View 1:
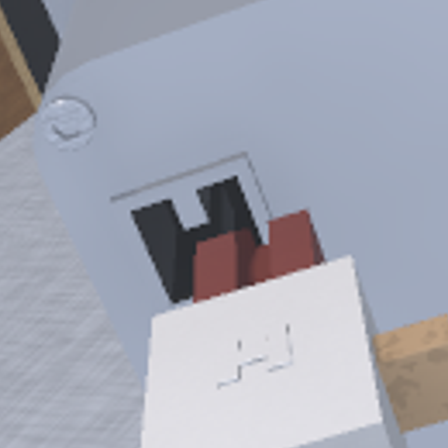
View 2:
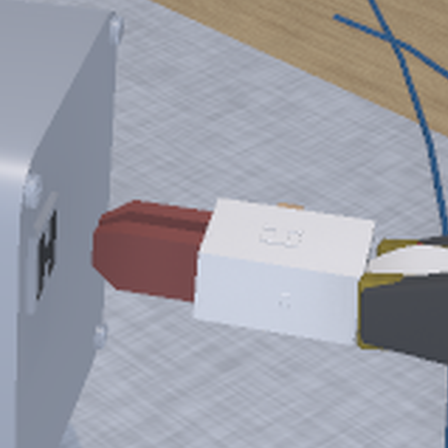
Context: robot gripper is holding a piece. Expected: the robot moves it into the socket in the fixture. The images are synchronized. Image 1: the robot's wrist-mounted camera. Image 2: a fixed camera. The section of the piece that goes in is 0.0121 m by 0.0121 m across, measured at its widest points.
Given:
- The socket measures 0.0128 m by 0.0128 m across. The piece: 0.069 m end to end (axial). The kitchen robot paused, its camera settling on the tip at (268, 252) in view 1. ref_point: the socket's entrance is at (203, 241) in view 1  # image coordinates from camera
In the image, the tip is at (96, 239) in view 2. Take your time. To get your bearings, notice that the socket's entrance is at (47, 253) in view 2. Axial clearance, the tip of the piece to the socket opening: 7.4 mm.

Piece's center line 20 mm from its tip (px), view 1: (274, 346)
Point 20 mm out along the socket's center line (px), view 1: (200, 329)
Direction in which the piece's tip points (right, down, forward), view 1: [-0.05, -0.47, 0.88]
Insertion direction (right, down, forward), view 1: [-0.05, -0.47, 0.88]
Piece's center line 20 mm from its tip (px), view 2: (206, 257)
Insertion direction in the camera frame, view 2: [-0.93, -0.15, 0.33]
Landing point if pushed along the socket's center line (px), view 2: (57, 233)
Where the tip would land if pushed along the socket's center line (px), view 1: (266, 223)

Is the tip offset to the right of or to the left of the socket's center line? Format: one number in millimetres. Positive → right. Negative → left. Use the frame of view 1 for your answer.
7.2

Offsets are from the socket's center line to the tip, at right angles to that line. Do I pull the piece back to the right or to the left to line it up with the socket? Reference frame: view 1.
left

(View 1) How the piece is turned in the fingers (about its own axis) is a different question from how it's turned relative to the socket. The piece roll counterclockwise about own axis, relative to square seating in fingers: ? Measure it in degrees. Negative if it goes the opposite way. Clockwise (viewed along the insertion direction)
18

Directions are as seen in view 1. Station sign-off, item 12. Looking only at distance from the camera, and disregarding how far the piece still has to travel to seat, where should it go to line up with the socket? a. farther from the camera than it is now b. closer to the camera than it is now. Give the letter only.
a

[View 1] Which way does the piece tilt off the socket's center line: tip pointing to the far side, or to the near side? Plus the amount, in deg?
0°
